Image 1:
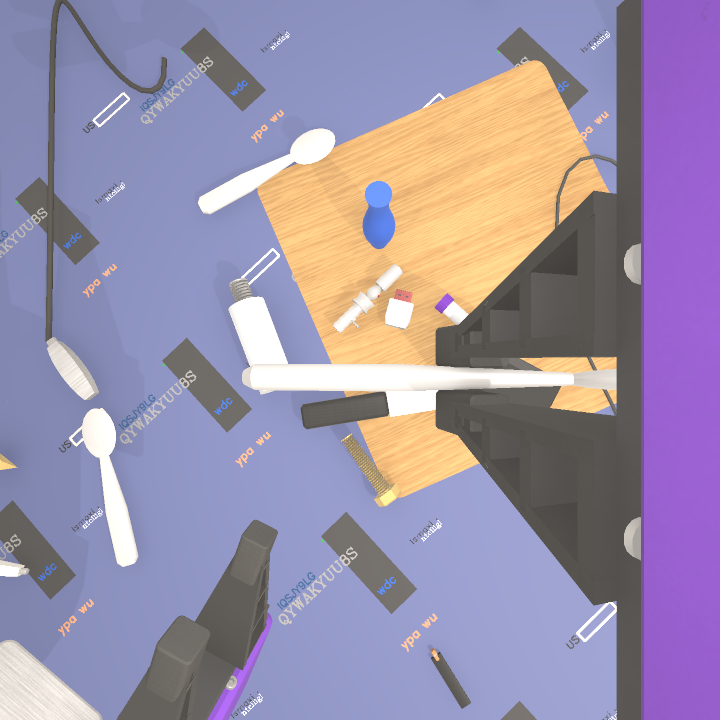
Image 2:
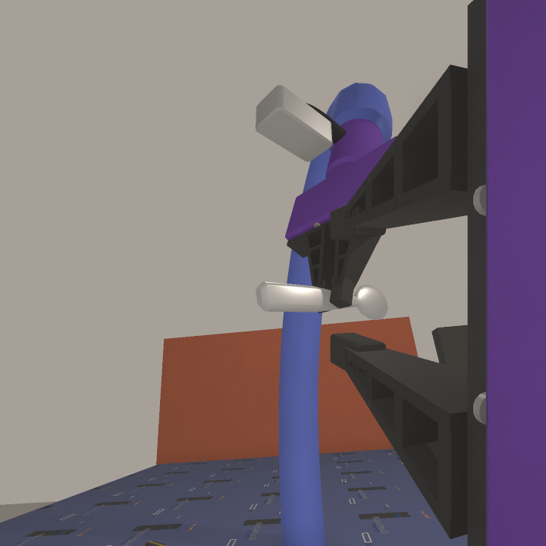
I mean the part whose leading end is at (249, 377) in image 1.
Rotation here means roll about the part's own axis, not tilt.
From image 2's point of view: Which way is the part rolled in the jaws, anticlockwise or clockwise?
anticlockwise
